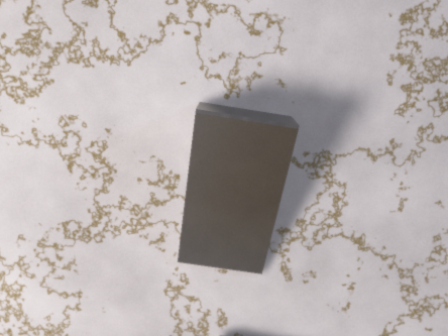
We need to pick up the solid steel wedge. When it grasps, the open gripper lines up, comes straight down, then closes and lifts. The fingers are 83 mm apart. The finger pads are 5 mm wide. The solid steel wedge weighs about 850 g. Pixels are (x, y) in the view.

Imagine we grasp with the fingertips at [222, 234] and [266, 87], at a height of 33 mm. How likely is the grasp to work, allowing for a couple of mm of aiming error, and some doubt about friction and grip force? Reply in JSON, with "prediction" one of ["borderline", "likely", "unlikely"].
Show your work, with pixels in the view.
Way in: clear.
The fingers overlap it by 4 mm from their tips.
They meet a corner or a slope.
That's too steep for friction to hold.
Answer: {"prediction": "unlikely"}
